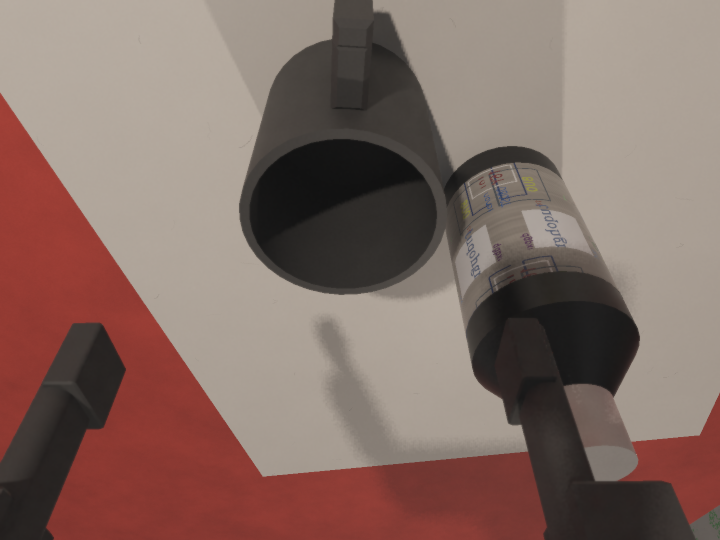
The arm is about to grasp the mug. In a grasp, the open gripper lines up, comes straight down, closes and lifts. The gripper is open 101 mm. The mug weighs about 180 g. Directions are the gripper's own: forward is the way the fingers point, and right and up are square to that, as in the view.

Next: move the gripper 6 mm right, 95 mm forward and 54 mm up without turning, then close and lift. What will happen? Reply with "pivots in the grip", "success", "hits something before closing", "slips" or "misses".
success

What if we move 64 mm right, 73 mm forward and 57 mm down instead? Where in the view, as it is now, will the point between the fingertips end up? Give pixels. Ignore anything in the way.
[476, 295]

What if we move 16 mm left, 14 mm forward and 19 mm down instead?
[263, 348]
